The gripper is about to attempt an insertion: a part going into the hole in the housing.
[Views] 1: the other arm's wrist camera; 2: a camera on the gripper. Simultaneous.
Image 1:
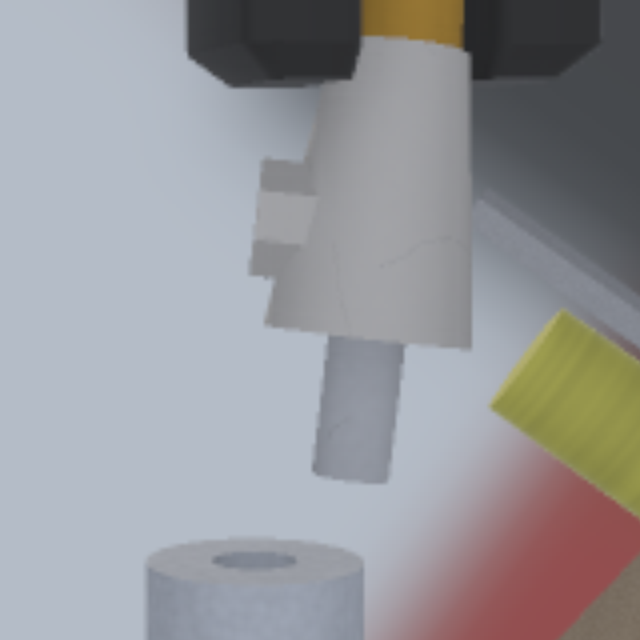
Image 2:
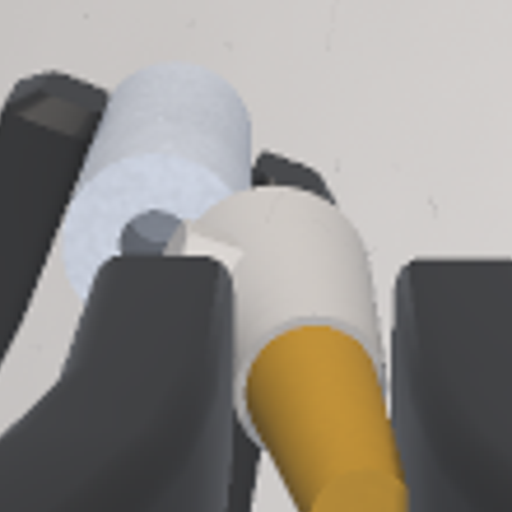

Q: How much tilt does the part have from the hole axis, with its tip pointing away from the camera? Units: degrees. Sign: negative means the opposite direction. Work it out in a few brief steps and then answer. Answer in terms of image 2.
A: Tip at (254, 244)
30 mm back along its center line: (320, 412)
If it were straight, that would be at (251, 418)
The difference has a component of 11.4 px towards the camera
At about 18.03 px/mm, that's 11.4 / 18.03 = 0.6 mm
Its back end leans asin(0.6 / 30) = 1° that way, so its tip points away from the camera
So: 1

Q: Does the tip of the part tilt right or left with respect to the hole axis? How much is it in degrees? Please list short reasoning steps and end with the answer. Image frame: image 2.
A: Tip at (254, 244)
30 mm back along its center line: (320, 412)
If it were straight, that would be at (251, 418)
The difference has a component of 67.9 px right
At about 18.77 px/mm, that's 67.9 / 18.77 = 3.6 mm
Its back end leans asin(3.6 / 30) = 7° that way, so its tip points left
So: Left, 7°

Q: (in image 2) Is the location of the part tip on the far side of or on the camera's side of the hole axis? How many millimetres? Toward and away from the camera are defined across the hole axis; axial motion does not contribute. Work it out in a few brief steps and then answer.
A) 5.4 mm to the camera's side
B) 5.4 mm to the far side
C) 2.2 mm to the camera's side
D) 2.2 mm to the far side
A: Image 2: tip at (254, 244), hole at (155, 245)
Image 1: tip at (350, 477), hole at (254, 560)
Let g be the gap along the axis, d the offset away from image 2's camera, and s the offset to the right in image 2
s ≈ 6.8 mm
In image 2 it looks -1.3 mm out along the axis: 0.31 g + 0.95 d - 0.08 s = -1.3
In image 1 it looks 5.2 mm out along the axis: 0.98 g - 0.21 d + 0.06 s = 5.2
Solving: g = 4.4 mm, d = -2.2 mm
So: C
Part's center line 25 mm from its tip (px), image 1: (398, 80)
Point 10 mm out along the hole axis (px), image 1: (255, 398)
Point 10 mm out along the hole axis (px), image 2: (147, 292)
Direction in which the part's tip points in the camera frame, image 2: [-0.12, -0.11, 0.99]
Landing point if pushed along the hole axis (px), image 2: (254, 224)
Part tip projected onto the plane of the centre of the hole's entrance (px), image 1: (349, 547)
